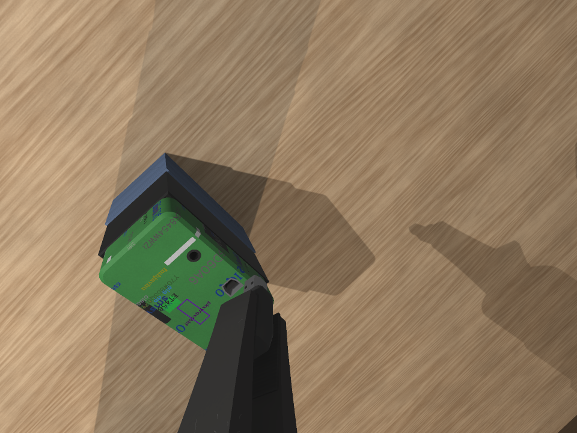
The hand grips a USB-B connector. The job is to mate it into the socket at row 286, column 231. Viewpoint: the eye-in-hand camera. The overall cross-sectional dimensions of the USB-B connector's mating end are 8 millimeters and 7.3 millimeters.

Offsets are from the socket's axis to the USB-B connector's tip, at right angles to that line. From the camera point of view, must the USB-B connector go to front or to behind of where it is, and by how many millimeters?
To behind, 25.2 mm
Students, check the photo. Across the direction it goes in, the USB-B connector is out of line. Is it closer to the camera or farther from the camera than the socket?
Closer
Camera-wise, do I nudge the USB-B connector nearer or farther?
farther
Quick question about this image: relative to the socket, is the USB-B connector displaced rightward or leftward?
It's displaced rightward.
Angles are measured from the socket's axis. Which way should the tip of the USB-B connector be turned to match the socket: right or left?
Left
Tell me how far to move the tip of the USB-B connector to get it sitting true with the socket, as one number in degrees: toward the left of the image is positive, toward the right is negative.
15°
